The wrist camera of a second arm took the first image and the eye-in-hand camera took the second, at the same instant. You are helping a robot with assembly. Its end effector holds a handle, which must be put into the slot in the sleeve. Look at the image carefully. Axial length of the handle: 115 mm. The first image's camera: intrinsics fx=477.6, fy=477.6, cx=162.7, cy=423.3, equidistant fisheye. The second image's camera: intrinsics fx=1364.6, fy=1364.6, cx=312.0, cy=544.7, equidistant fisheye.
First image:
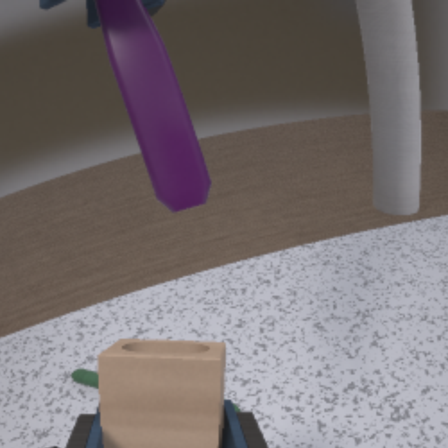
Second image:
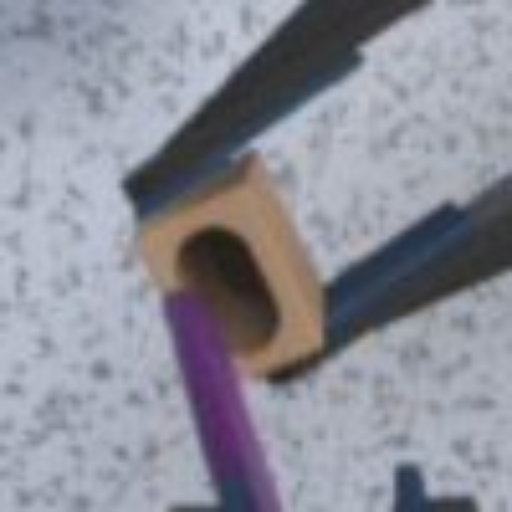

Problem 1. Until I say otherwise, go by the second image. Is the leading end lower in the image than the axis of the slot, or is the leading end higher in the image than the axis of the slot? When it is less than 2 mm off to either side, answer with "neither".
Higher

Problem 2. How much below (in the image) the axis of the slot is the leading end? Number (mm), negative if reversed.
-4.8

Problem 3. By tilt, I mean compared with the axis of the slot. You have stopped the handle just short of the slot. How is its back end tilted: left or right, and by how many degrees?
Right, 13°

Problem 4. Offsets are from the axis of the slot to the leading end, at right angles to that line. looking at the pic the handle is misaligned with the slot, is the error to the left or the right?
to the left

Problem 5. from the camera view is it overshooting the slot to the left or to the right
to the left

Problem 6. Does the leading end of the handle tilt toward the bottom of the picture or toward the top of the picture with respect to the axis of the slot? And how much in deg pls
Up, 12°

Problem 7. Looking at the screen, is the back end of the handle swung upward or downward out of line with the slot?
downward

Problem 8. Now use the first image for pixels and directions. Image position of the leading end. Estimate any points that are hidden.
[189, 208]

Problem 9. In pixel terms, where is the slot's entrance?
[165, 347]

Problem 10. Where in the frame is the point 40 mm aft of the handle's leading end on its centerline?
[133, 42]

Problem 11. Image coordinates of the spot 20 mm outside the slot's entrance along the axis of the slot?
[165, 257]

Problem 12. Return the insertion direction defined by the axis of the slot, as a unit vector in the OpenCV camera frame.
[0.00, 0.93, 0.36]

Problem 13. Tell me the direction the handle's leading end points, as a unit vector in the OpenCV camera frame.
[0.30, 0.87, 0.40]

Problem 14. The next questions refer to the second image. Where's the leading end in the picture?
[191, 315]

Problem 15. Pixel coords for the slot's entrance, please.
[227, 292]

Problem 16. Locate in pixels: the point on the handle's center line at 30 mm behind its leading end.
[232, 446]

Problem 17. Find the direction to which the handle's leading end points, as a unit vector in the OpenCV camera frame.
[-0.21, -0.58, 0.78]

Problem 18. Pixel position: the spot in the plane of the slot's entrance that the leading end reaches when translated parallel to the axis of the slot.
[211, 259]

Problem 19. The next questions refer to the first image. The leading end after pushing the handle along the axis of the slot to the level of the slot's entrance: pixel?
[188, 348]
